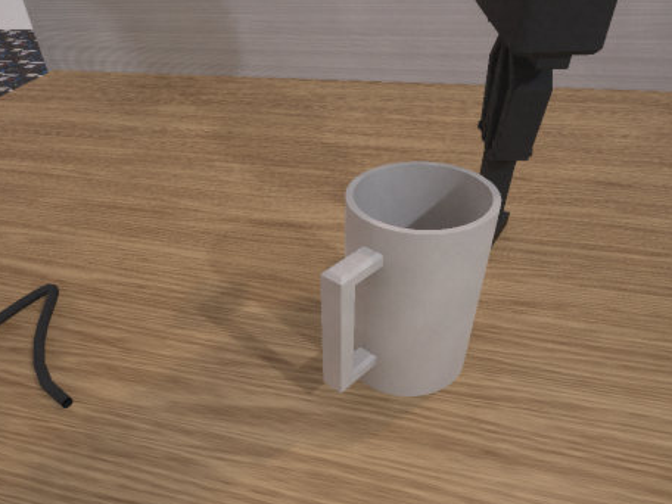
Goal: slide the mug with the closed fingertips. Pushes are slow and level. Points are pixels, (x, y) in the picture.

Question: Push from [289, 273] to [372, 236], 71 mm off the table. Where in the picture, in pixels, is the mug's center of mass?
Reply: [402, 297]

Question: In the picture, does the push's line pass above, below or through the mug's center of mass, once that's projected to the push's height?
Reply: Above it

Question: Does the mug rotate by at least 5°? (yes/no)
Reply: yes
